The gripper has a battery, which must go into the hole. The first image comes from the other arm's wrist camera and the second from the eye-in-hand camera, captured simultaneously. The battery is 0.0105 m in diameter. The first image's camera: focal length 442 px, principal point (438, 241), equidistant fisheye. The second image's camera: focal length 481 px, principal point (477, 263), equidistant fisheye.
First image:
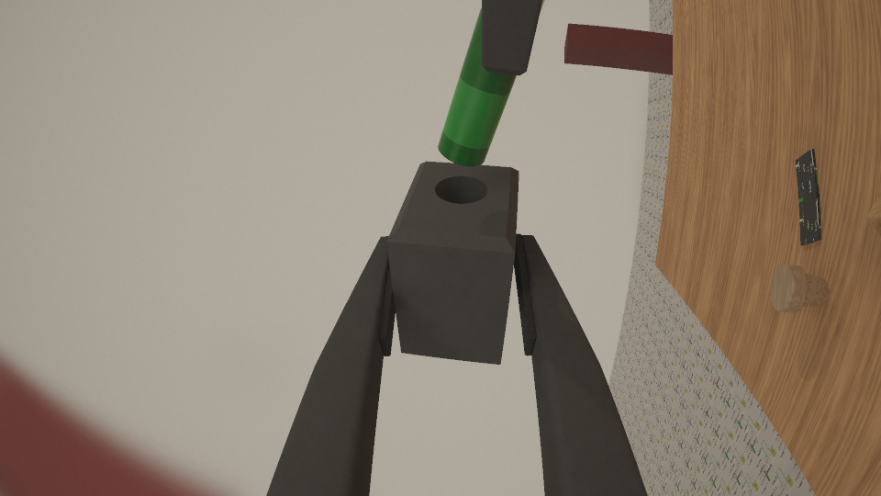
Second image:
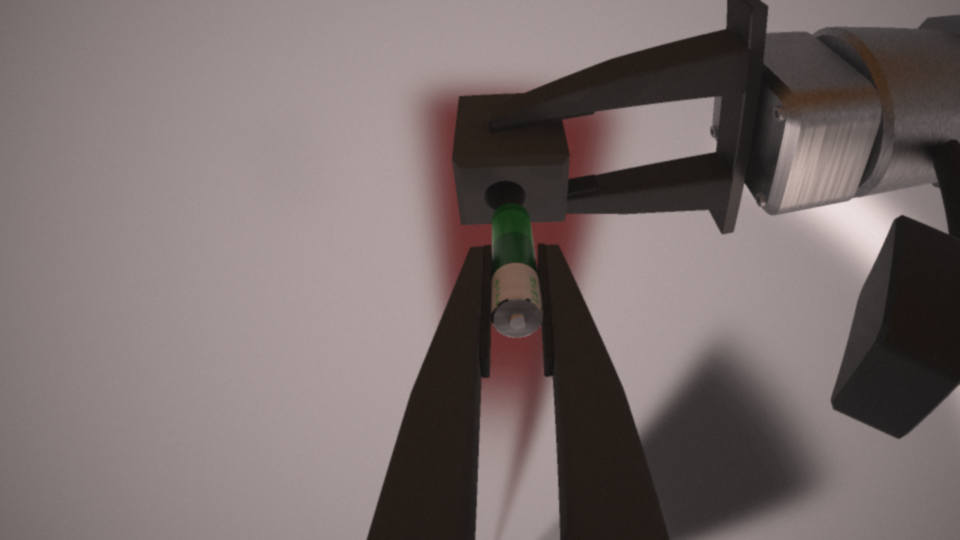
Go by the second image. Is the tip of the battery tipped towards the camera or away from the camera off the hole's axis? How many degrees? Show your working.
If it were straight, the battery would be seen about 43° from end-on
It's seen about 27° from end-on
Its back end leans 43 - 27 = 16° towards the camera, so its tip points away from the camera
Answer: 16 degrees away
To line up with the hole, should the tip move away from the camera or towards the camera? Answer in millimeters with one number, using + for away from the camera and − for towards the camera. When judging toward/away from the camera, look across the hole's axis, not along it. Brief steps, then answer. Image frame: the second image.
The second image: tip at (510, 219), hole at (505, 196)
The first image: tip at (461, 153), hole at (461, 189)
Let g be the gap along the axis, d the offset away from the second image's camera, and s the offset to the right in the second image
s ≈ 1.4 mm
In the second image it looks 6.3 mm out along the axis: 0.65 g + 0.76 d - 0.01 s = 6.3
In the first image it looks -0.1 mm across the axis (right is positive): -0.99 d - 0.13 s = -0.1
Solving: g = 9.8 mm, d = -0.1 mm
Answer: 0.1
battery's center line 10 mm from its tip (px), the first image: (474, 113)
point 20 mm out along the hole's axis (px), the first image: (461, 107)
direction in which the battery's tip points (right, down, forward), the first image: [-0.26, 0.72, 0.65]
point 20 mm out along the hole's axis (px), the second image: (506, 246)
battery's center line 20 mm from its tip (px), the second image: (513, 256)
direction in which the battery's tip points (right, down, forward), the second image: [0.03, -0.53, 0.85]
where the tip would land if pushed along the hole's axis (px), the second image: (510, 196)
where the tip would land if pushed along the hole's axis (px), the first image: (460, 192)
